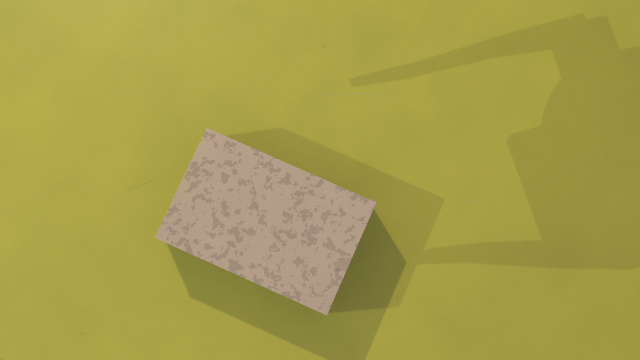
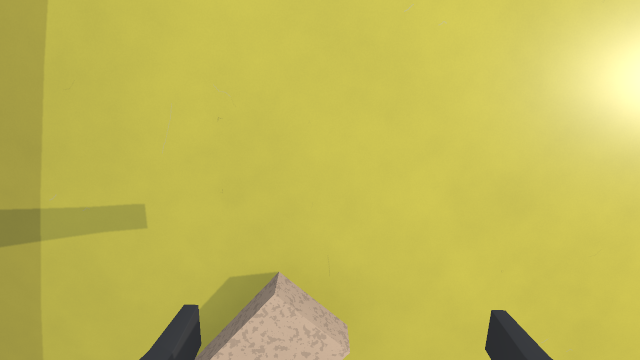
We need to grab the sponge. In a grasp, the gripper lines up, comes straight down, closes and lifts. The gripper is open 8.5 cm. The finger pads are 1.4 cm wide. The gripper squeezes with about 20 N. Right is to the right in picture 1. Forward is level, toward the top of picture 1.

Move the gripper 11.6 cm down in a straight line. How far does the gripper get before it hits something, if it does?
All the way
